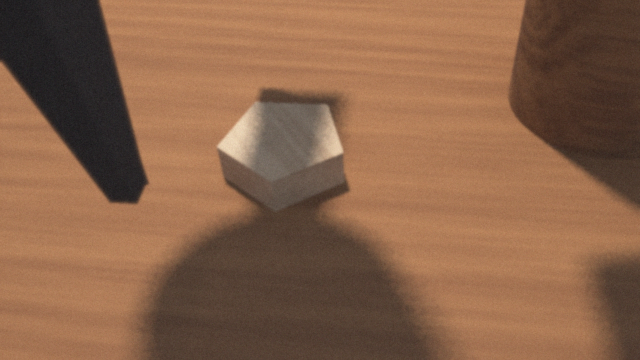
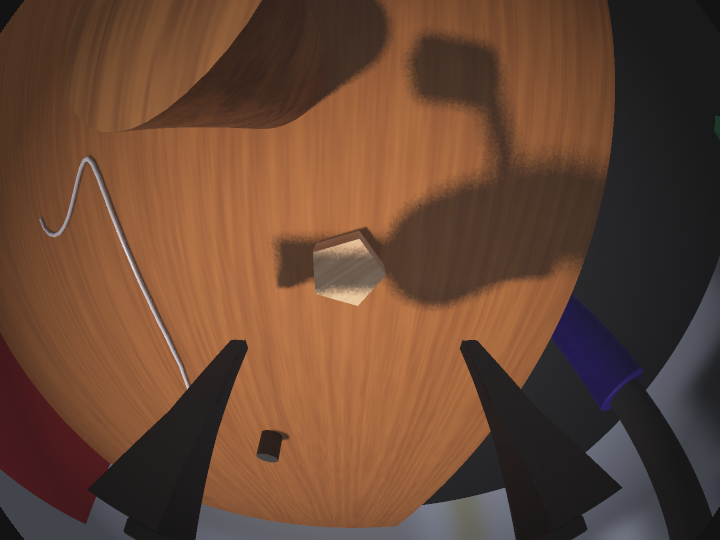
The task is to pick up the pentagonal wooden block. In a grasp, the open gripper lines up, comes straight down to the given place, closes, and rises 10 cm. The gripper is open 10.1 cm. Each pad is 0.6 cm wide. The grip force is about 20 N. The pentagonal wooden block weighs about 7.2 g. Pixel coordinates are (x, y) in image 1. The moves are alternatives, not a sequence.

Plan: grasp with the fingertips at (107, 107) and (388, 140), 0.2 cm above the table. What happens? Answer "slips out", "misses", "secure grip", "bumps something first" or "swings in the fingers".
slips out

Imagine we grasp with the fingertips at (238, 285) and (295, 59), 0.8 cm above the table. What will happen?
It's held firmly, and lifts cleanly.

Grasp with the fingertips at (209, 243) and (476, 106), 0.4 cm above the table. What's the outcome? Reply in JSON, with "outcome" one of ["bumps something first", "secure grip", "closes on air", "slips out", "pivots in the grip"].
{"outcome": "bumps something first"}

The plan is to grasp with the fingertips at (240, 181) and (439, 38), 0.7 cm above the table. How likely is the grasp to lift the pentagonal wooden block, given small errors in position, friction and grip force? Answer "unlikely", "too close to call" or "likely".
likely

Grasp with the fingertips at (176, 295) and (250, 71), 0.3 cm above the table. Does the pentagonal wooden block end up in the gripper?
No

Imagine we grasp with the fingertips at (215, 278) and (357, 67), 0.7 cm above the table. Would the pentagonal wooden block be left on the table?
No

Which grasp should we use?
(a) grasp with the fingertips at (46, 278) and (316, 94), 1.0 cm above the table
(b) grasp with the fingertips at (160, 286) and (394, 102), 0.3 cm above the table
(b)
